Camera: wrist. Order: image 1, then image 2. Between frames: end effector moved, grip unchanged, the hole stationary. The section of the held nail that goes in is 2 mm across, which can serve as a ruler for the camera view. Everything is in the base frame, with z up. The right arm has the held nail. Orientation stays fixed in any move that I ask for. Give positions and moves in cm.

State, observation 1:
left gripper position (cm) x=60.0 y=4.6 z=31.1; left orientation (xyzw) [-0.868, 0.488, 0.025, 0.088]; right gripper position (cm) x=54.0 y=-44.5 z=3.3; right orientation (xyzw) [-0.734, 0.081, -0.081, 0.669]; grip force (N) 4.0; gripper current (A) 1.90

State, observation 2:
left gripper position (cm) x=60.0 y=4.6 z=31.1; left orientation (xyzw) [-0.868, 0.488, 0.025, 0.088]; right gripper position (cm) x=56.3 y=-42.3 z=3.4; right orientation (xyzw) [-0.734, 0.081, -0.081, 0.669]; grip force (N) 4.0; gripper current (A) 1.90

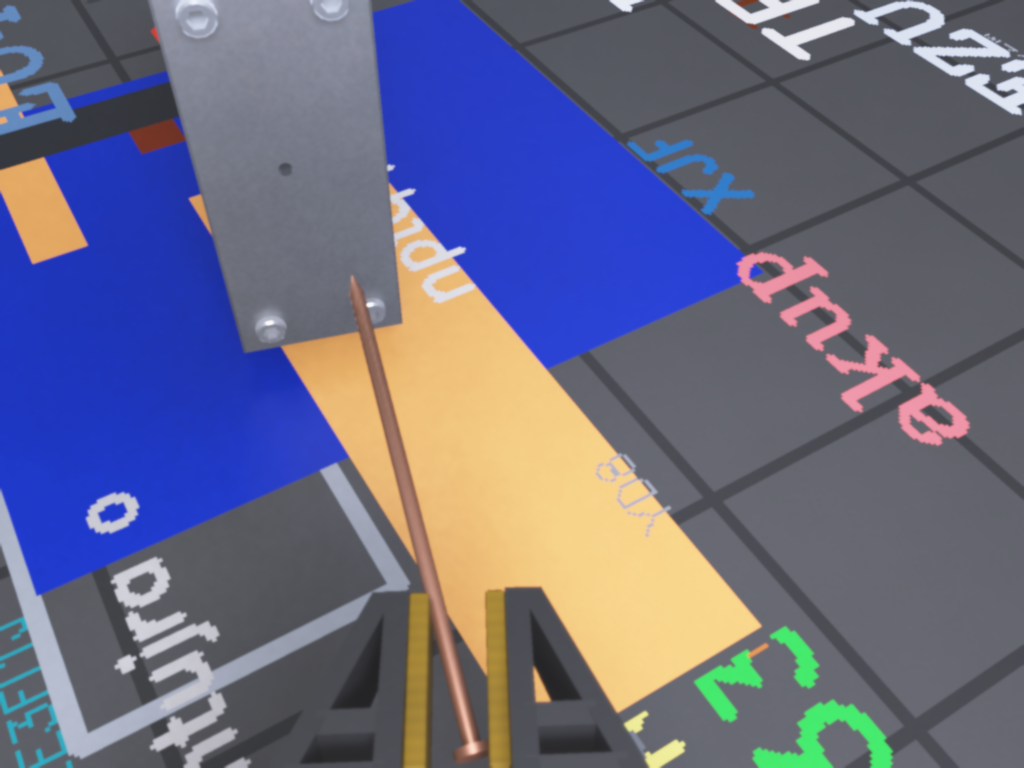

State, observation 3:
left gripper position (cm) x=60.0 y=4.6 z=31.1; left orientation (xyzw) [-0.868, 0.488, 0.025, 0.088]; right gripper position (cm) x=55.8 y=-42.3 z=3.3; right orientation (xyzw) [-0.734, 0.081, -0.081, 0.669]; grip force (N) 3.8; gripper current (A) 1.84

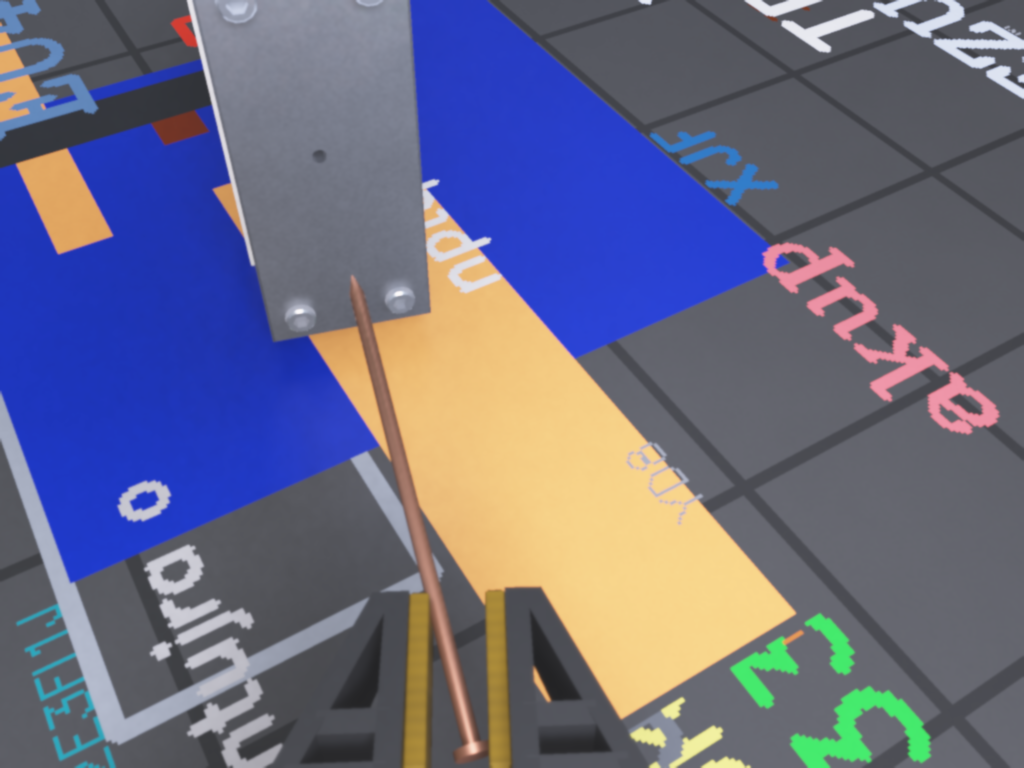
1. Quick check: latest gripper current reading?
1.84 A

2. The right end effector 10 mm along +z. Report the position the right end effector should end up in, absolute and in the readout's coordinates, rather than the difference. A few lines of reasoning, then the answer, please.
Now at x=55.8 y=-42.3 z=3.3
Move by x=0.0 y=0.0 z=1.0
x: 55.8 + 0.0 = 55.8
y: -42.3 + 0.0 = -42.3
z: 3.3 + 1.0 = 4.3
Answer: x=55.8 y=-42.3 z=4.3
